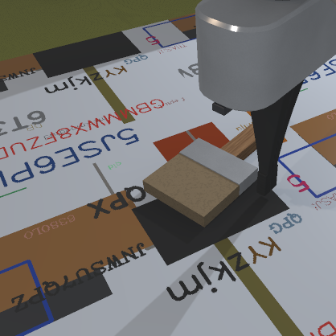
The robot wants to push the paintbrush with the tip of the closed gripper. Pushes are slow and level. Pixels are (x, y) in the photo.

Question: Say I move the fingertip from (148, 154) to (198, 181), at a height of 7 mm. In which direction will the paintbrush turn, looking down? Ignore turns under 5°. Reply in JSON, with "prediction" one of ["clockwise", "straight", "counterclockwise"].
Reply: {"prediction": "counterclockwise"}
